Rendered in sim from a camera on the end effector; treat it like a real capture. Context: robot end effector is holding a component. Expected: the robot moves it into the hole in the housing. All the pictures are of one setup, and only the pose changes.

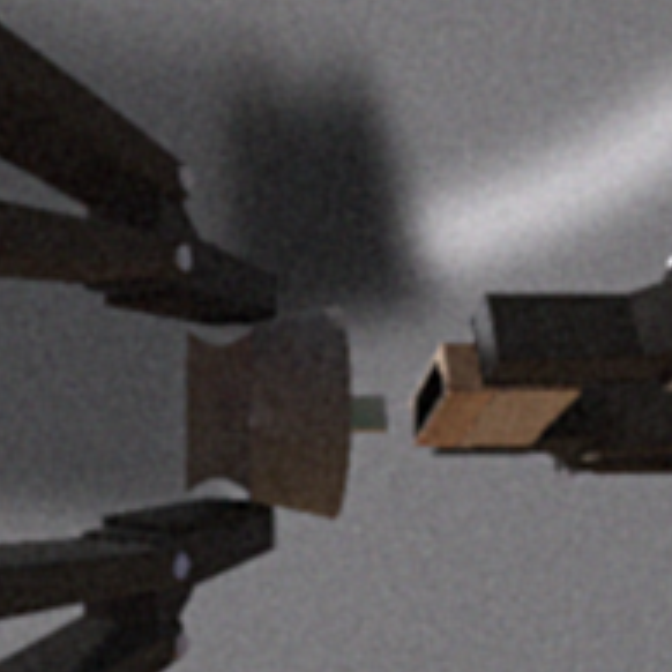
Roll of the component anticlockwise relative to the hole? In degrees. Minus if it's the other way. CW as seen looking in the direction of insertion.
-23
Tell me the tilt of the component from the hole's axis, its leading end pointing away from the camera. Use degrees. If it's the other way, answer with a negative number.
-1
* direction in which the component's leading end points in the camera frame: [1.00, 0.01, 0.06]

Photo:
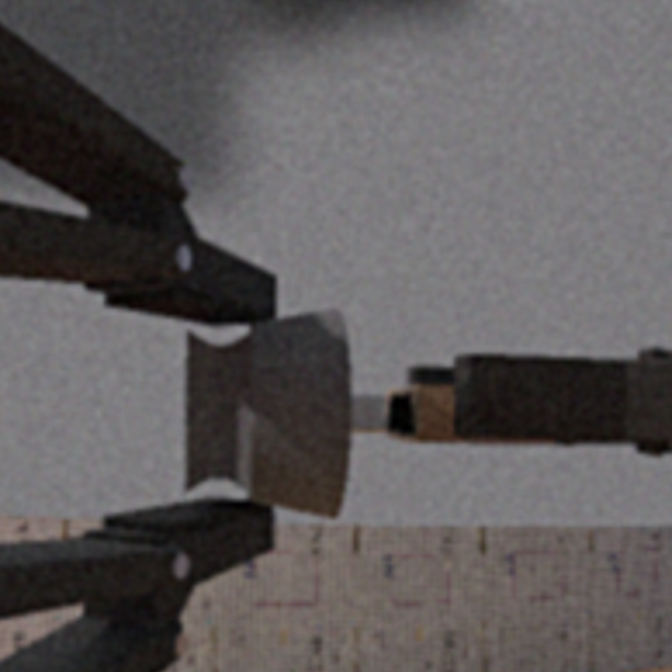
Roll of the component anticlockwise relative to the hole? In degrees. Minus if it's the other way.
0
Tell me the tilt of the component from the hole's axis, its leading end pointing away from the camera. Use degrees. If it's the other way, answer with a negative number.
0
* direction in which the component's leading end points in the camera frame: [1.00, 0.01, 0.06]
